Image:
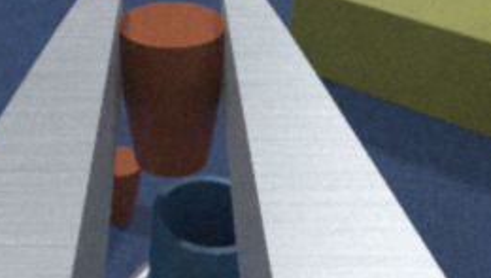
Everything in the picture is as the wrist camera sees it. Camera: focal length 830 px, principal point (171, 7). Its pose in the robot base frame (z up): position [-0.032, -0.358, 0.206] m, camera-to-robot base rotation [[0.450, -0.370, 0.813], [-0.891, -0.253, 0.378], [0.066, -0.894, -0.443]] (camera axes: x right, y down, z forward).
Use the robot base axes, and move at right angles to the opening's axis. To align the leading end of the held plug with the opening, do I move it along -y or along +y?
-y
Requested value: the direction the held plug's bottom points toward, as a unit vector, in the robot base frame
[-0.01, -0.08, -1.00]
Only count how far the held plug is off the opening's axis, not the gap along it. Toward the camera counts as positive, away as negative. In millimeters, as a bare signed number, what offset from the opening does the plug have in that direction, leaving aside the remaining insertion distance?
-5.1
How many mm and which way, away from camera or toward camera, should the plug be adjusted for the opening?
5.1 mm toward the camera.
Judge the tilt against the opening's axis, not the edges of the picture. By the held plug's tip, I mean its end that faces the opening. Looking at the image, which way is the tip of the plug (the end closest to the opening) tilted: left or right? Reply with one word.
right
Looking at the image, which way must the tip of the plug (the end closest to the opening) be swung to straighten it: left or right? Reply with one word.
left
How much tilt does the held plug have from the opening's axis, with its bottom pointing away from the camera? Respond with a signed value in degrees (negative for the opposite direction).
-2
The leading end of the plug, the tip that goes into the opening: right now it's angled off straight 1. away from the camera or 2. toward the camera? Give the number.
2
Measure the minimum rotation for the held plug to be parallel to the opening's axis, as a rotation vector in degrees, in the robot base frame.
[5, -1, 0]
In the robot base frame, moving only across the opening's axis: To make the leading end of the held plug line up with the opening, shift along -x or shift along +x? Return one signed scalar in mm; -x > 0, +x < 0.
2.1
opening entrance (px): (210, 212)
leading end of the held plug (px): (171, 156)
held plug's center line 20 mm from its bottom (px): (171, 46)
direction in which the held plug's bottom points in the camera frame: [0.00, 0.92, 0.40]
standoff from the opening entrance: 6.5 mm
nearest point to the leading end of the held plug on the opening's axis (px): (213, 180)
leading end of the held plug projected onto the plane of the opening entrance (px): (169, 187)
